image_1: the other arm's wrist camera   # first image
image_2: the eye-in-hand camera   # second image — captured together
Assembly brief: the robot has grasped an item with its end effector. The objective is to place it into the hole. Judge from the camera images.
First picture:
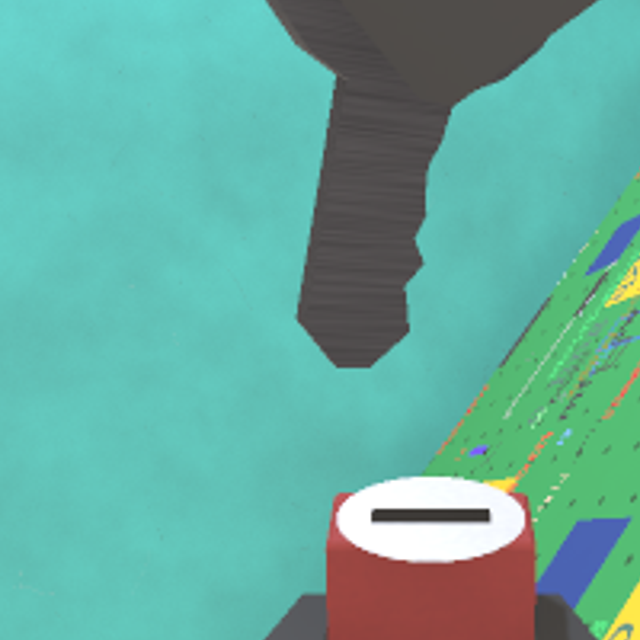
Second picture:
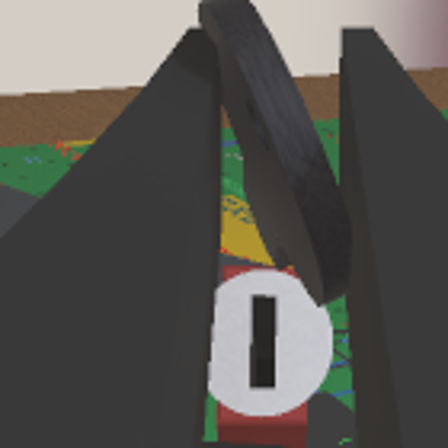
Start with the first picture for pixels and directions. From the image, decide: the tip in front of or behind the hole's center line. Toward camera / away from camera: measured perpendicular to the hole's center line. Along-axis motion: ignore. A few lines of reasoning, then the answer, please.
The first picture: tip at (348, 363), hole at (431, 516)
The second picture: tip at (270, 233), hole at (263, 340)
Let g be the gap along the axis, d the offset away from the first picture's camera, and s the offset to the right in the first picture
s ≈ -6.3 mm
In the first picture it looks 11.5 mm out along the axis: 0.9 g + 0.45 d + 0.02 s = 11.5
In the second picture it looks 1.0 mm across the axis (right is positive): 1.0 d - 0.02 s = 1.0
Solving: g = 12.5 mm, d = 0.9 mm
Answer: Behind

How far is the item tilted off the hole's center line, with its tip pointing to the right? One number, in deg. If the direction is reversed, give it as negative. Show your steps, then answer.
Tip at (348, 363)
20 mm back along its center line: (394, 103)
If it were straight, that would be at (342, 99)
The difference has a component of 52.0 px to the right
At about 13.98 px/mm, that's 52.0 / 13.98 = 3.7 mm
Its back end leans asin(3.7 / 20) = 11° that way, so its tip points to the left
Answer: -11

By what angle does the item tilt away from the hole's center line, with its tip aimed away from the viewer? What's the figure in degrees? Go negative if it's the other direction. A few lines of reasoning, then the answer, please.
If it were straight, the item would be seen about 70° from end-on
It's seen about 71° from end-on
Its back end leans 71 - 70 = 1° away from the viewer, so its tip points toward the viewer
Answer: -1

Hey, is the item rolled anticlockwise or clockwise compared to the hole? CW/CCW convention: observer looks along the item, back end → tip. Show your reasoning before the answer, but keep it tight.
Across its tip, its midline runs from (332, 362) to (364, 363)
Matched to the hole, that would run from (331, 360) to (365, 366)
So it's rolled about 25° anticlockwise
Answer: Anticlockwise

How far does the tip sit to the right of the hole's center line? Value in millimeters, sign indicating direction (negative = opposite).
-6.3

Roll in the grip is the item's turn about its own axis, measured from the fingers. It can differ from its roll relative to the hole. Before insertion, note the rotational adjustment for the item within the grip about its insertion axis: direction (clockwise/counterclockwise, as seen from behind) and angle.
Clockwise, 24°
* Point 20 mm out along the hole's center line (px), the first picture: (431, 271)
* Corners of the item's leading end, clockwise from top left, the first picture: (327, 357), (359, 358), (369, 368), (337, 367)
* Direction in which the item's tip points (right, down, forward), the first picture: [-0.19, 0.94, 0.28]
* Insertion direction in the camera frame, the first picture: [0.00, 0.95, 0.30]
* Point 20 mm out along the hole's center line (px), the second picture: (261, 267)
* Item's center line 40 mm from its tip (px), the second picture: (276, 118)
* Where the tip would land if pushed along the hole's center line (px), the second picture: (270, 280)
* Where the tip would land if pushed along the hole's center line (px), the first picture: (351, 512)

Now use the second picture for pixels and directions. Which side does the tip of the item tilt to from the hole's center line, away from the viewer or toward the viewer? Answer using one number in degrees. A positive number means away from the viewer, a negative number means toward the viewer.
11

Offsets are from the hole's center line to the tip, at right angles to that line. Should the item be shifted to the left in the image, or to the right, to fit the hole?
It should be shifted to the left.

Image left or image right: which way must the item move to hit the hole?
Image left
